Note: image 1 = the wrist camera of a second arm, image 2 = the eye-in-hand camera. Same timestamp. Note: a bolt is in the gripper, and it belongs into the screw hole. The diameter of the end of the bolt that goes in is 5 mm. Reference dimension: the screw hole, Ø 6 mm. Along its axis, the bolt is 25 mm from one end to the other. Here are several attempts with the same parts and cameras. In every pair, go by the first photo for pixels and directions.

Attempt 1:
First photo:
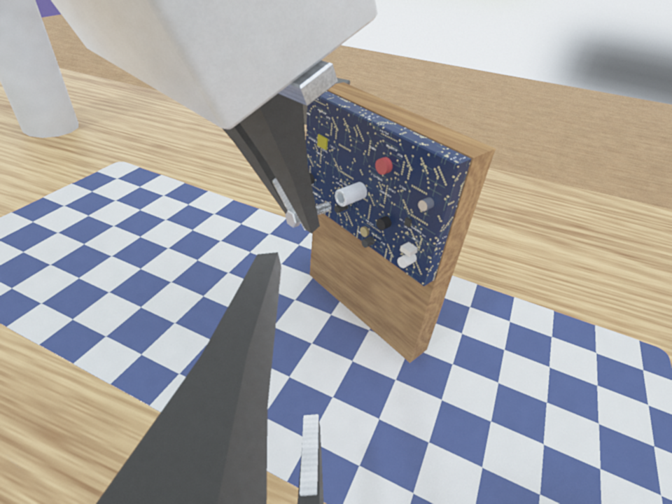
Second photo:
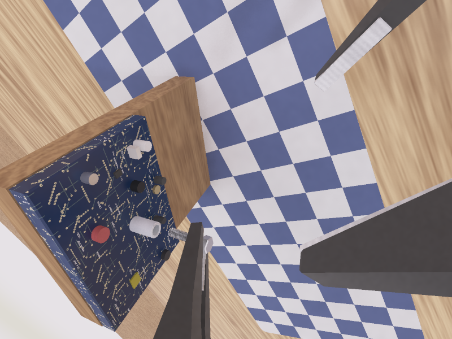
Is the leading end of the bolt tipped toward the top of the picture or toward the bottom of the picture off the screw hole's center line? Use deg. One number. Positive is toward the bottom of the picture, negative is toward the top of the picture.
3
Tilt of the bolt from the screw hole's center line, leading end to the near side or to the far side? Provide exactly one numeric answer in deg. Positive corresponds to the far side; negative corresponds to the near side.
2
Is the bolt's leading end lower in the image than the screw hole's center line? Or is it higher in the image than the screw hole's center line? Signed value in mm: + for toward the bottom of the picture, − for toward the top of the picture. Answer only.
1.7
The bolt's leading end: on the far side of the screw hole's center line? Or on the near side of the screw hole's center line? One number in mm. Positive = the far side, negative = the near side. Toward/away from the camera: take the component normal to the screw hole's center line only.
-1.8
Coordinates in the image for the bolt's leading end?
(328, 206)

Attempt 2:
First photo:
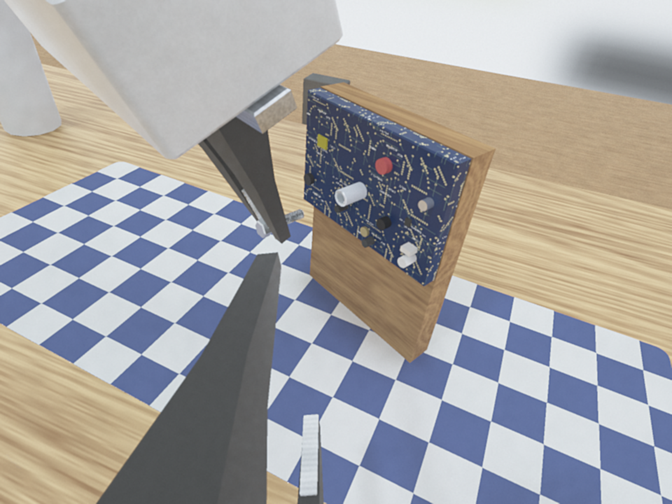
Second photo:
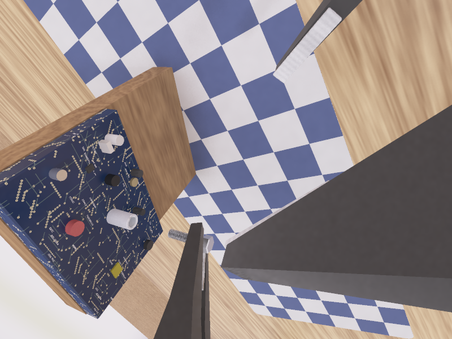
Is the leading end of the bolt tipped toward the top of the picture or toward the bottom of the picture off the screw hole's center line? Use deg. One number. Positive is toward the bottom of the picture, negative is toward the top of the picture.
0
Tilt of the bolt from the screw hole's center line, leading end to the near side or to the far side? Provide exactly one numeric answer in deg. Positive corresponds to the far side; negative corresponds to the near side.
0
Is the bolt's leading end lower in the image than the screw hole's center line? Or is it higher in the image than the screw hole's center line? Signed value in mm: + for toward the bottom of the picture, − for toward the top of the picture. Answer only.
0.0
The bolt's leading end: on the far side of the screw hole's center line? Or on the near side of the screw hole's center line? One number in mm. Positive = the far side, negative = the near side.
0.0
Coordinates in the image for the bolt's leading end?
(301, 213)

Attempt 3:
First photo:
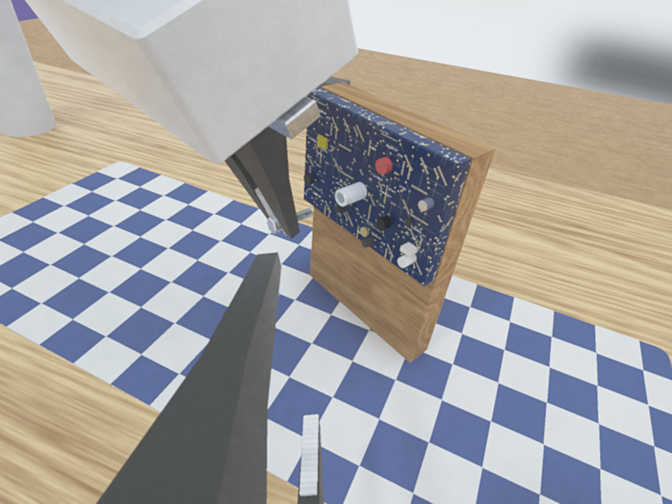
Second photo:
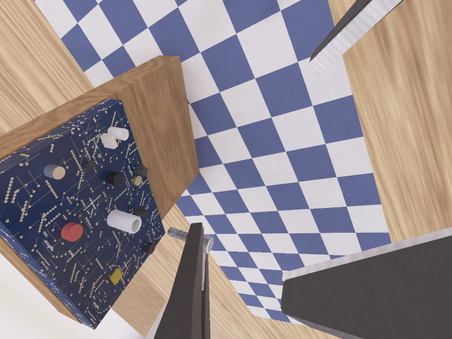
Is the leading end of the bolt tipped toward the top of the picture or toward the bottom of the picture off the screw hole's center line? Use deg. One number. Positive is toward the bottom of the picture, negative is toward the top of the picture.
2
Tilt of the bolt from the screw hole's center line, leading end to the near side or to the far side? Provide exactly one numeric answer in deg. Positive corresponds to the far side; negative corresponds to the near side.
-2
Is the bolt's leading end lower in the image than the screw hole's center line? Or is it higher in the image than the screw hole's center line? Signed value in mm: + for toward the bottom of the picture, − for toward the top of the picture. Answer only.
1.0
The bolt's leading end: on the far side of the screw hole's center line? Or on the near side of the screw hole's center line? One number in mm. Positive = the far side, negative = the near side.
9.7
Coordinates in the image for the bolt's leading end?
(310, 212)

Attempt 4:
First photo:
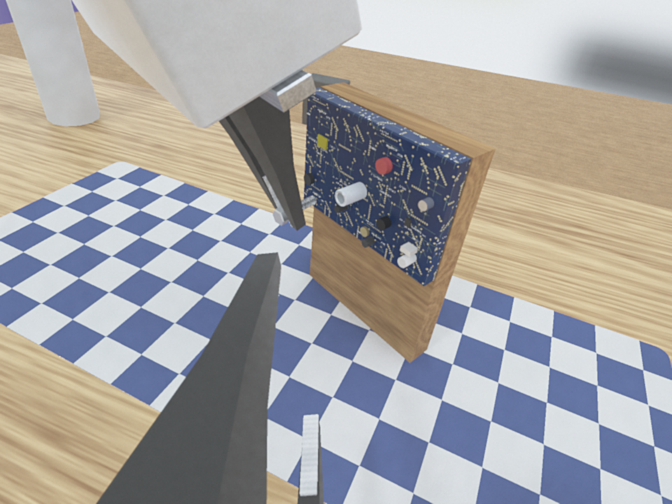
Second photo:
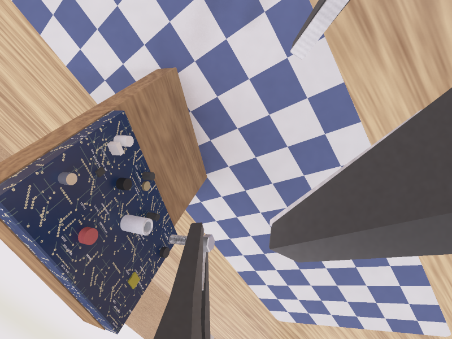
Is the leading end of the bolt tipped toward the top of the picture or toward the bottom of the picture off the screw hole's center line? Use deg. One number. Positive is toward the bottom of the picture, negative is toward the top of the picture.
-5
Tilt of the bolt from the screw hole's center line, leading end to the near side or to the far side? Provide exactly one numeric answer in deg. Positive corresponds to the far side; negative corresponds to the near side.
3
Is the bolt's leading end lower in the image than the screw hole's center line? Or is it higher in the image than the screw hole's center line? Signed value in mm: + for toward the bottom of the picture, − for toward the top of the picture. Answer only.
-4.3
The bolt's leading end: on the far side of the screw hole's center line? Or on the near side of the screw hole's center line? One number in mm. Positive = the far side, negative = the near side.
6.5
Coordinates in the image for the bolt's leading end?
(313, 199)

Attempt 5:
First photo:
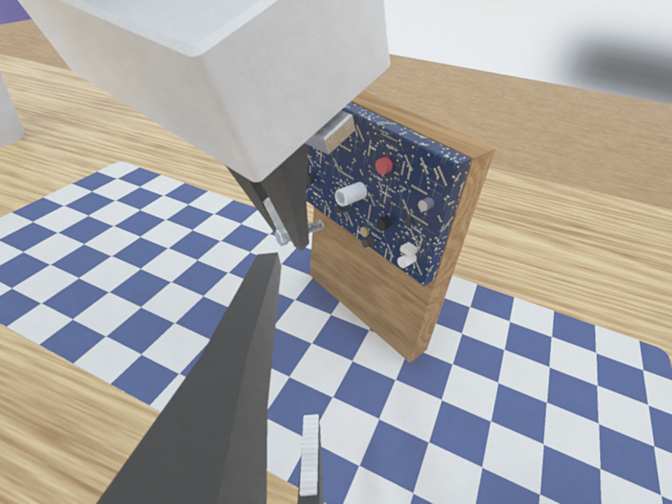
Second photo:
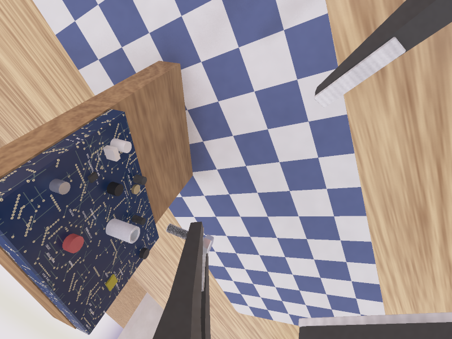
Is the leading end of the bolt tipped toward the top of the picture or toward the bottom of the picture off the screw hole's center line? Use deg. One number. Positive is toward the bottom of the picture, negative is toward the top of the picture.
5
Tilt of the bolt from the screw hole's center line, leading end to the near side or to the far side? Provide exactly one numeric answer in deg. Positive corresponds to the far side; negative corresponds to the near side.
-7
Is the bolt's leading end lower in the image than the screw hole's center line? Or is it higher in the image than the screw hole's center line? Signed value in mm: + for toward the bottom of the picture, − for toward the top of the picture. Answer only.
9.1
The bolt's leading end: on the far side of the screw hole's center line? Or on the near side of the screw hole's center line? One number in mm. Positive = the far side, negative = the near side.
2.5
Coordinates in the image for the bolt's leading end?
(321, 224)
